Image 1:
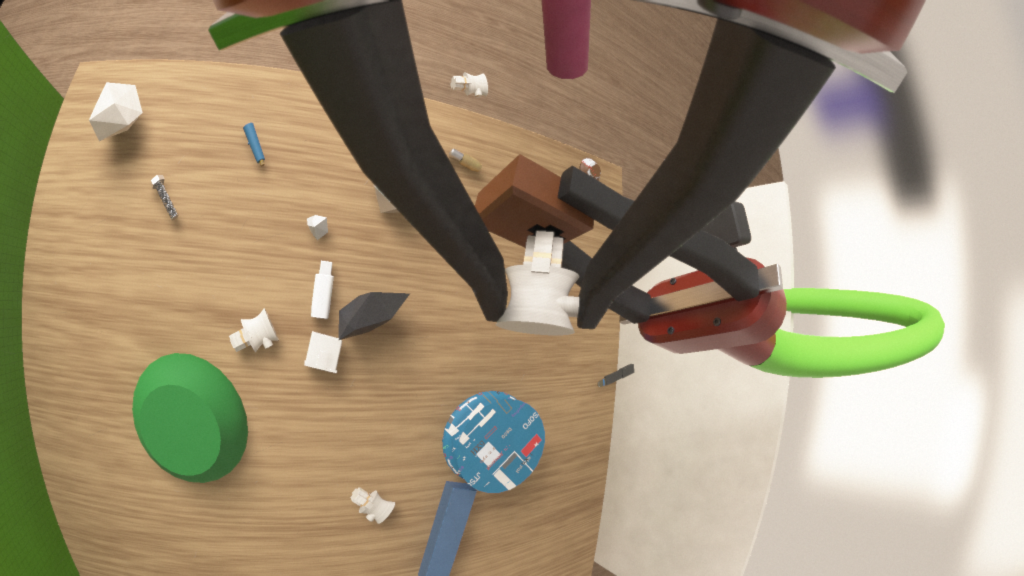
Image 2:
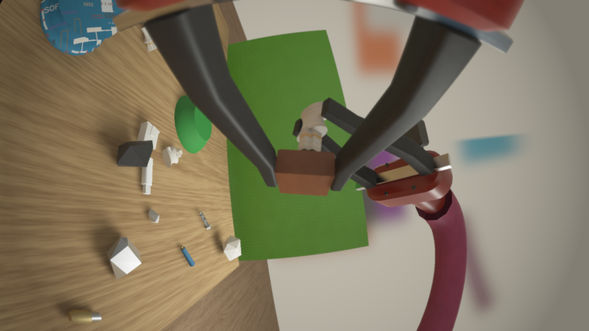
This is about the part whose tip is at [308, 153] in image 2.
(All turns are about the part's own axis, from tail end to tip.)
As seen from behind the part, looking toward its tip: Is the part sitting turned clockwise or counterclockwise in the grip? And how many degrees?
4° counterclockwise
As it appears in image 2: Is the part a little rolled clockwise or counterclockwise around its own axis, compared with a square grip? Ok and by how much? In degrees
4° clockwise
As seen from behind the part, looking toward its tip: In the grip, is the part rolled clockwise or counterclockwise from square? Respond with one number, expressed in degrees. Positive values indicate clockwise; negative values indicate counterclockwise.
-4
